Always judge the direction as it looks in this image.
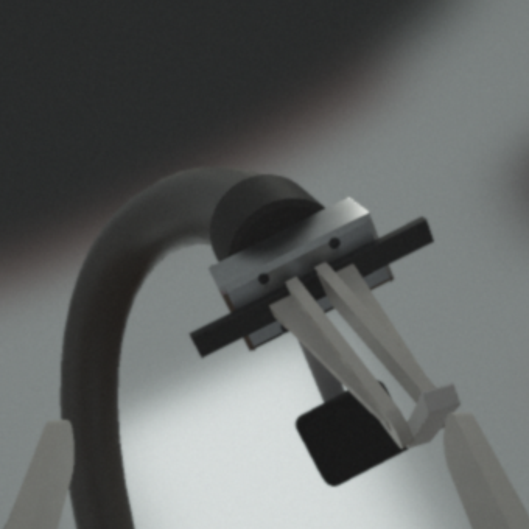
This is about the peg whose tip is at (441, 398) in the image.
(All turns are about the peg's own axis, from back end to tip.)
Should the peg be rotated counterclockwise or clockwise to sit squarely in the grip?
Counterclockwise
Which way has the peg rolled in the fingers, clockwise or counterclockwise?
Clockwise
